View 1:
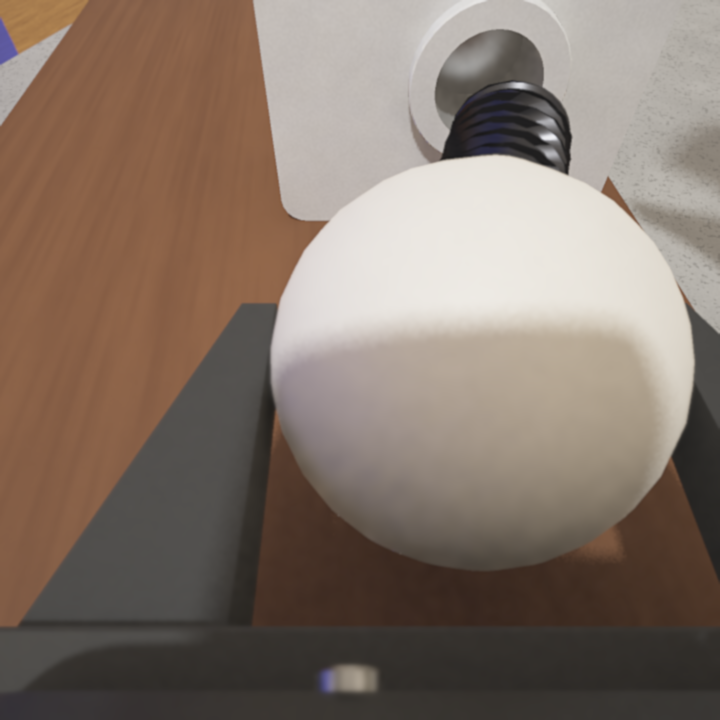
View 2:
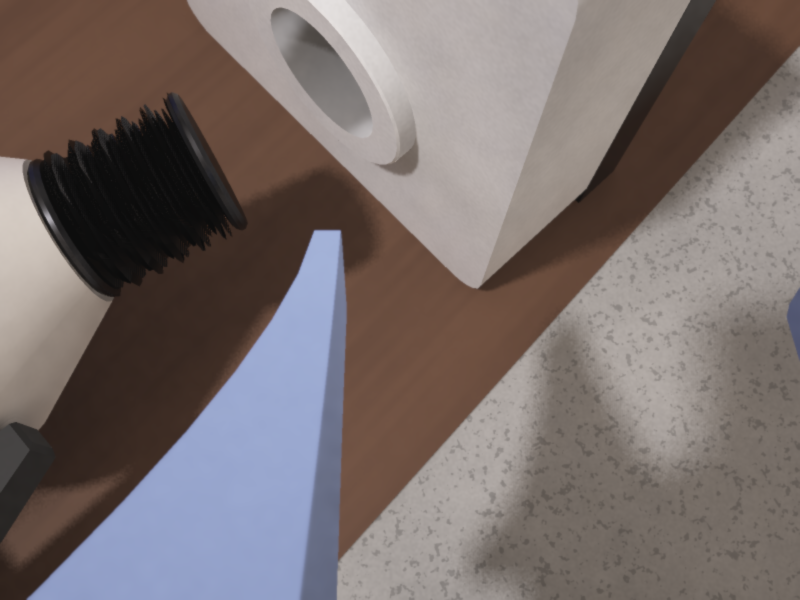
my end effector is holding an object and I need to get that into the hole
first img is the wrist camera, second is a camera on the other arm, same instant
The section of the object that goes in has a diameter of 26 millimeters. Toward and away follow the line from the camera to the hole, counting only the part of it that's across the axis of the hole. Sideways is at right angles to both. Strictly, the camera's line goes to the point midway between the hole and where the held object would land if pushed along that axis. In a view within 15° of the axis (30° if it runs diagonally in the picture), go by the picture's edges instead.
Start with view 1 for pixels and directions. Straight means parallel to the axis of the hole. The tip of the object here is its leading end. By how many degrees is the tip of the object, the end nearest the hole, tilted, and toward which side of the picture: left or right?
16° to the right
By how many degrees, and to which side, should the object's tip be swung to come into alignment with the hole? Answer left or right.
16 degrees, left
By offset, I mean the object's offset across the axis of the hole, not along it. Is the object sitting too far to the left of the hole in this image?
No
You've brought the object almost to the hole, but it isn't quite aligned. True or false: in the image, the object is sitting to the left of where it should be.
False
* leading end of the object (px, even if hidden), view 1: (508, 137)
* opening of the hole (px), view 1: (488, 89)
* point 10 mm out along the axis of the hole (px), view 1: (495, 109)
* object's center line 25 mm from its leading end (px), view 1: (493, 213)
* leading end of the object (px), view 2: (213, 160)
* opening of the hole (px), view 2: (321, 75)
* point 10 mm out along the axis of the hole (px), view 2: (277, 110)
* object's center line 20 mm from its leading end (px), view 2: (104, 214)
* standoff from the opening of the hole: 24 mm
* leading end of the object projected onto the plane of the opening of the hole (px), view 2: (322, 74)
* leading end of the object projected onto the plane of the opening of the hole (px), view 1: (490, 85)
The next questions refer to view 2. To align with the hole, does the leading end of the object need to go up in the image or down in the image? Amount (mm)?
0 mm
